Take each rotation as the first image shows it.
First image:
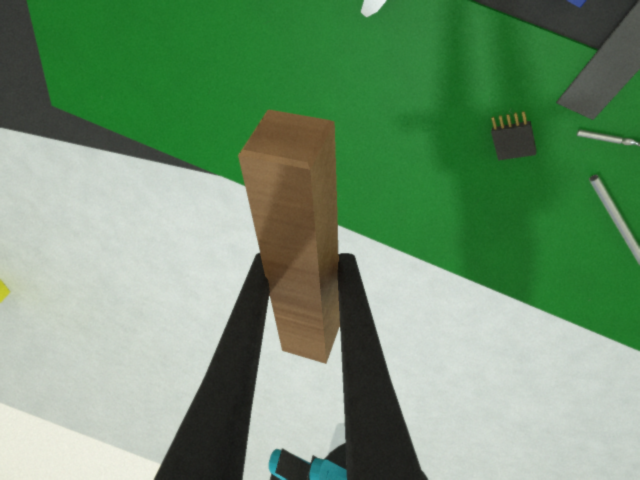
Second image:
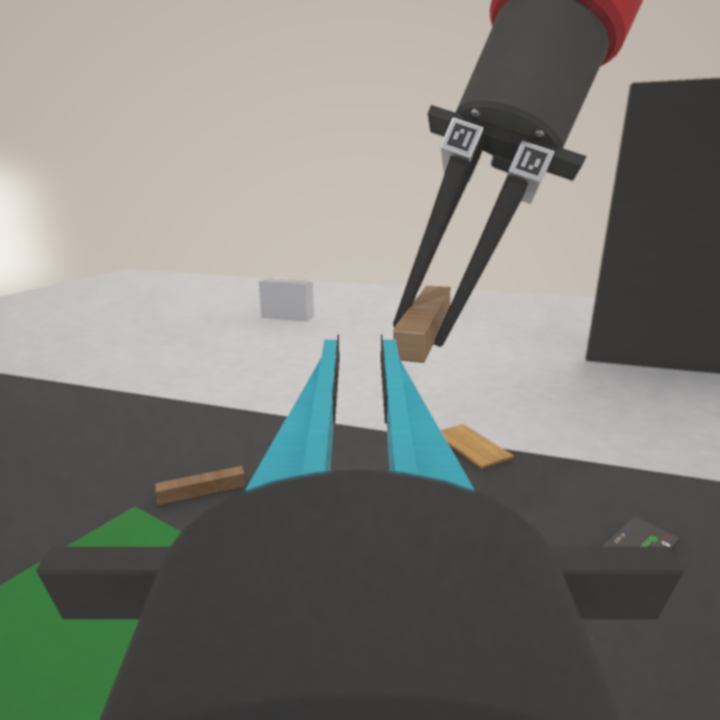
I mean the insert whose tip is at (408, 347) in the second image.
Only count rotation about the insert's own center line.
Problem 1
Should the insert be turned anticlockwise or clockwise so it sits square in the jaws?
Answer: Anticlockwise
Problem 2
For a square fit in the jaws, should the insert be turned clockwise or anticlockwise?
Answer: Anticlockwise
